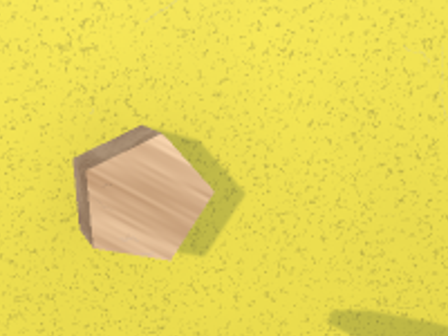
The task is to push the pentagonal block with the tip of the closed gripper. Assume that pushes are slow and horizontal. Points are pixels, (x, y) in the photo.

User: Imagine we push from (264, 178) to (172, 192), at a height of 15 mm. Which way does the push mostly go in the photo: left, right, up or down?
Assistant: left

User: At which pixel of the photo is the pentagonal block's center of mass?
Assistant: (135, 194)

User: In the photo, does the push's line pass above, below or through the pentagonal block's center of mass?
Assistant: Through it

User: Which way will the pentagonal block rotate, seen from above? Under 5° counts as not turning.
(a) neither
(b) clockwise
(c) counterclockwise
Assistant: a
